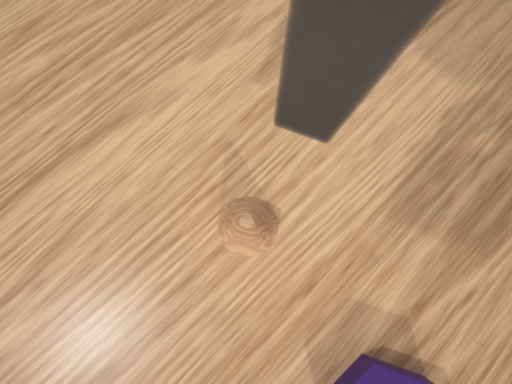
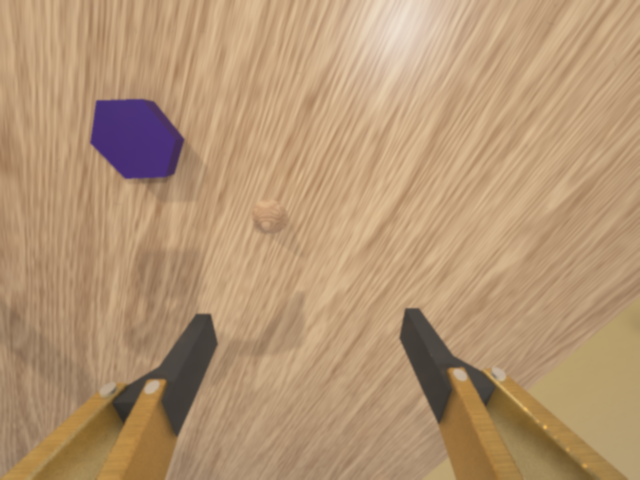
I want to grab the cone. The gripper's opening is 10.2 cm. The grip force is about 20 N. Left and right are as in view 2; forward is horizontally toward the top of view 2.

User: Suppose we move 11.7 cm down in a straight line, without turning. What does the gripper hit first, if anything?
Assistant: Nothing
